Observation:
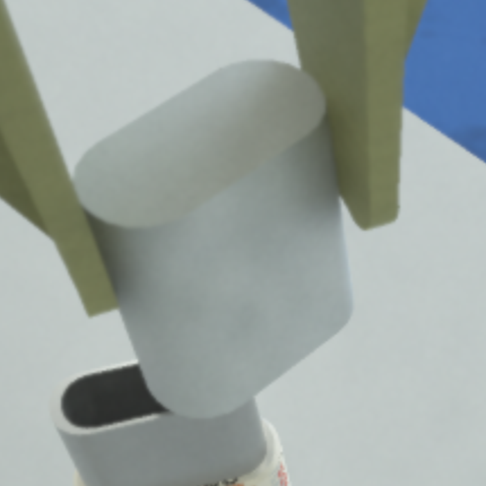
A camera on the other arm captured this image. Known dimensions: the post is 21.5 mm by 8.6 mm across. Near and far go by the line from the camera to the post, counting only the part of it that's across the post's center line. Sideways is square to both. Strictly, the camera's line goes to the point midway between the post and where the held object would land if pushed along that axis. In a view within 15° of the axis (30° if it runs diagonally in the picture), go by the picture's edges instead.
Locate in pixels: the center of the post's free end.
[149, 387]
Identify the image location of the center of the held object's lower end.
[252, 337]
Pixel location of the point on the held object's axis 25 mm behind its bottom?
[212, 176]
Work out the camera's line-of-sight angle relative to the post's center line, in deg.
39°
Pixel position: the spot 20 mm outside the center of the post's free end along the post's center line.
[102, 265]
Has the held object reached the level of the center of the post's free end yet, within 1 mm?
Yes
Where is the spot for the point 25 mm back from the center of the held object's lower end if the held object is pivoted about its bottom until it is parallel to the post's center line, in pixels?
[212, 176]
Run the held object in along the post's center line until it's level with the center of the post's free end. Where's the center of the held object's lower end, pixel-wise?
[253, 338]
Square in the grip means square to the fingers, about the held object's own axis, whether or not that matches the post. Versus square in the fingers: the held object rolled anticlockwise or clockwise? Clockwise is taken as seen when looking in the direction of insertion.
Anticlockwise
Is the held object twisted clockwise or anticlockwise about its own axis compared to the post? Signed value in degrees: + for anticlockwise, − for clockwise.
+30
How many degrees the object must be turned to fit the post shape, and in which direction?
30° clockwise
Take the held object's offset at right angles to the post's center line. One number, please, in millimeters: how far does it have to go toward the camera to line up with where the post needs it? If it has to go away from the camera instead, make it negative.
+3 mm
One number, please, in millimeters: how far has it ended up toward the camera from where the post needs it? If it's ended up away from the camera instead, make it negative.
-3 mm
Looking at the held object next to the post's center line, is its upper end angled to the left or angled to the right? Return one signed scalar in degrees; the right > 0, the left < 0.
0
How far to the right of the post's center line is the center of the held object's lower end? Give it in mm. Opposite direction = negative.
+12
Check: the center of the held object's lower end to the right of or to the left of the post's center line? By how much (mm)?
Right, 12 mm
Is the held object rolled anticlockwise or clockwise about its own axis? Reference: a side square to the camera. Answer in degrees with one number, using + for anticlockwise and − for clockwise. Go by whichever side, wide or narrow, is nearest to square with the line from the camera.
+30
